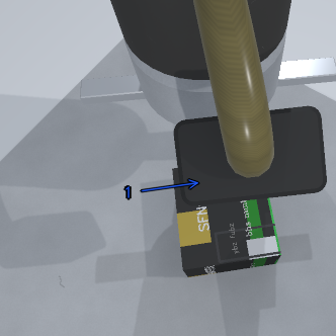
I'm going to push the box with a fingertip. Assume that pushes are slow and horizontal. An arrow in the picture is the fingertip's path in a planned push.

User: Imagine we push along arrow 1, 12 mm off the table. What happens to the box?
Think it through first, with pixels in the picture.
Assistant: The push goes from (141, 190) to (197, 182).
In the picture, it goes mostly right.
The center of mass is at (224, 216).
The push's line passes above the center of mass.
Pushing right, above the center of mass, turns it clockwise.
Answer: It slides, and turns clockwise by about 20° (seen from above).
